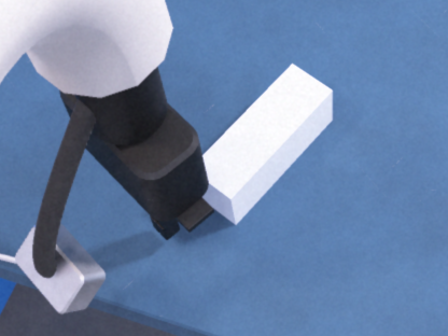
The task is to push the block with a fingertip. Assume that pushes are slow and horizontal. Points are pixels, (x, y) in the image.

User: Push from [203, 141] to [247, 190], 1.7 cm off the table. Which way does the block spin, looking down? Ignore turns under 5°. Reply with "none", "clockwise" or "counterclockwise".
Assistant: counterclockwise
